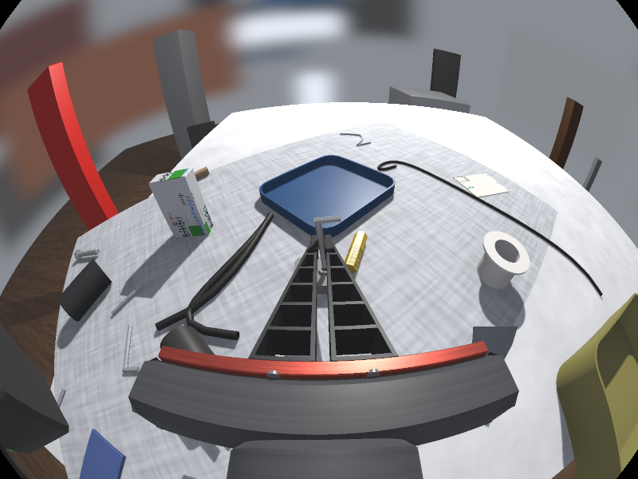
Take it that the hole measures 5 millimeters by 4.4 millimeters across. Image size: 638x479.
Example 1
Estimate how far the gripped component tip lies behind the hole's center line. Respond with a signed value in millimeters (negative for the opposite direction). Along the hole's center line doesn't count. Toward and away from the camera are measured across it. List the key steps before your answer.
Tip at (325,266), hole at (324,268)
Gap along the axis ≈ 3.7 mm
Pushed straight in, it lands at (325,269)
Its miss has a component of 1.0 px toward the viewer
Scale that way ≈ 1.02 px/mm
Offset = 1.0 / 1.02 = 1.0 mm
Answer: -1.0
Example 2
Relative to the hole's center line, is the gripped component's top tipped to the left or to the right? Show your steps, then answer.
Tip at (325,266)
30 mm back along its center line: (319,235)
If it were straight, that would be at (323,237)
The difference has a component of 3.9 px to the left
At about 1.52 px/mm, that's 3.9 / 1.52 = 2.6 mm
Its top leans asin(2.6 / 30) = 5° that way, so its tip points to the right
Answer: left
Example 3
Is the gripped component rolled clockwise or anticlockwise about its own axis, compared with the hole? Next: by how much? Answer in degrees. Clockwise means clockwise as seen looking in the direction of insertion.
Can't tell exactly from this view: probably between 23° clockwise and 29° anticlockwise. I'd look again from closer, or from another side.
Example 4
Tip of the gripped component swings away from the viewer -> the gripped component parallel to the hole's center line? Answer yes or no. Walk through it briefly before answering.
Tip at (325,266)
30 mm back along its center line: (319,235)
If it were straight, that would be at (323,237)
The difference has a component of 2.4 px away from the viewer
At about 1.03 px/mm, that's 2.4 / 1.03 = 2.3 mm
Its top leans asin(2.3 / 30) = 4° that way, so its tip points toward the viewer
Answer: yes
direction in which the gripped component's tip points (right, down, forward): [0.13, 0.77, 0.63]
